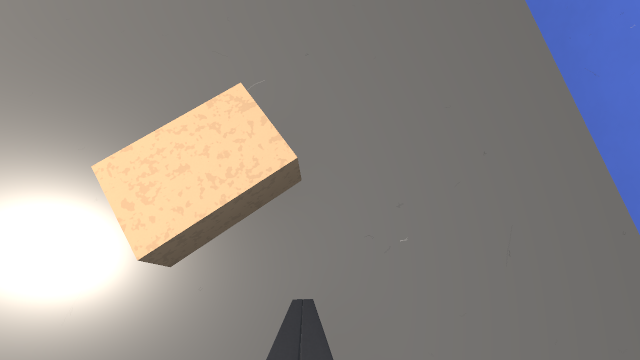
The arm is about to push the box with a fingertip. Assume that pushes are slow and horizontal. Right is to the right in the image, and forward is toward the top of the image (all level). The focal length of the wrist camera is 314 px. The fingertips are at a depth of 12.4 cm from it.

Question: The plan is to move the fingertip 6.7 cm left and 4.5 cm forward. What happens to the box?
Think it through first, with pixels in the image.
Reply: The push goes from (303, 306) to (157, 197).
In the image, it goes mostly left.
The center of mass is at (205, 174).
The push's line passes below the center of mass.
Pushing left, below the center of mass, turns it clockwise.
Answer: It slides, and turns clockwise by about 35° (seen from above).
